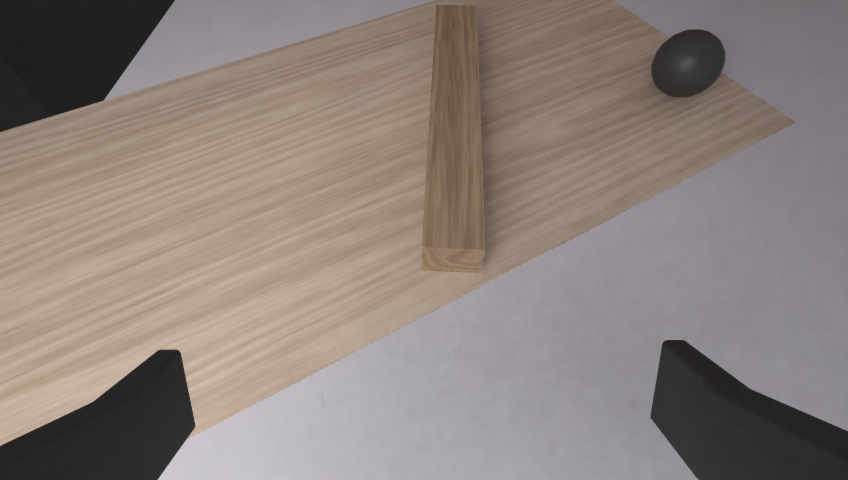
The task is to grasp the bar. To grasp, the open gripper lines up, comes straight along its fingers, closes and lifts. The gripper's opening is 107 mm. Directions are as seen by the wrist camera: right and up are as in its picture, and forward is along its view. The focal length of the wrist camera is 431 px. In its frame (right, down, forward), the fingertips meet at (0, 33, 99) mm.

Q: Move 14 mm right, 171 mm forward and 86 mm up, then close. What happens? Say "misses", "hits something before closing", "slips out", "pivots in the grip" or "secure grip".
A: secure grip

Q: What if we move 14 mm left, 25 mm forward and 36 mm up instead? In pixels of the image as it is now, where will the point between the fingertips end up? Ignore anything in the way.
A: (374, 232)

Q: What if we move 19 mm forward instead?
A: (423, 361)
